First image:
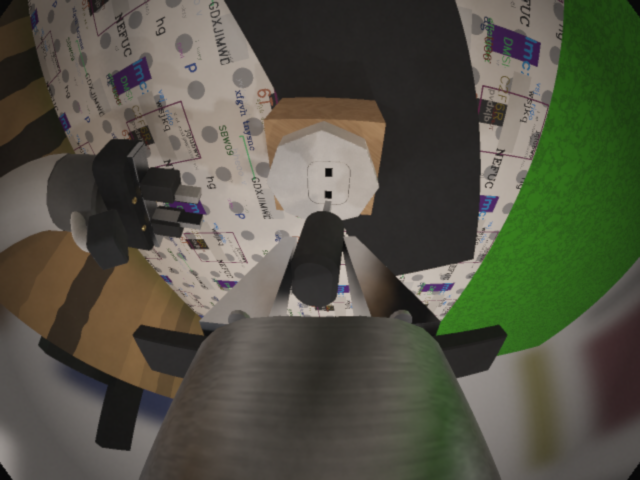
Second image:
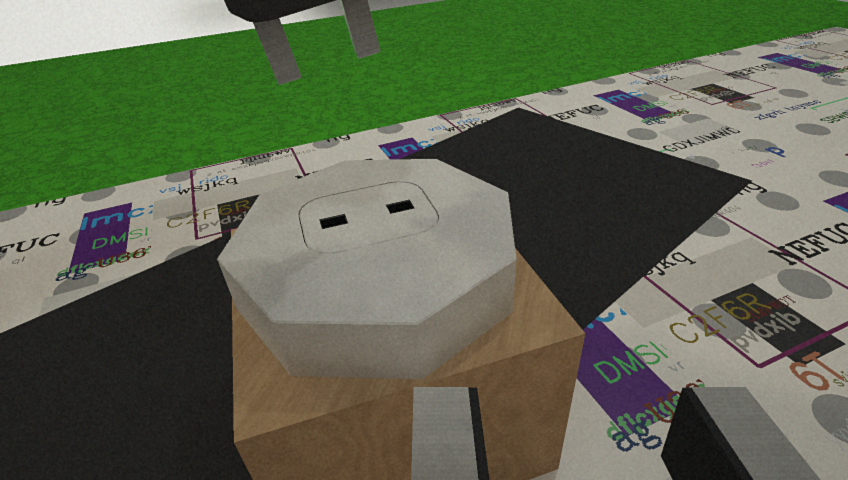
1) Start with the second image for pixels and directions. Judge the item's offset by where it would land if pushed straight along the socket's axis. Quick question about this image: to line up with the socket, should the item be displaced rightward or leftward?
It should be displaced rightward.
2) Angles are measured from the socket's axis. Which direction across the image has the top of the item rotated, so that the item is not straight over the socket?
Left
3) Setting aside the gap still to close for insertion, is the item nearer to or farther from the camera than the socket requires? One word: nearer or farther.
farther
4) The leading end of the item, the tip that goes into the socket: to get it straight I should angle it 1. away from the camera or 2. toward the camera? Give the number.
2
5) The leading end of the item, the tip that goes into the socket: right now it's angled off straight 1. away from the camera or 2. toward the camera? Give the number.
1
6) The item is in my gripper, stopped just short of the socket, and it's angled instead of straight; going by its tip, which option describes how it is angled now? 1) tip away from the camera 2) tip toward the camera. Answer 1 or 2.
1
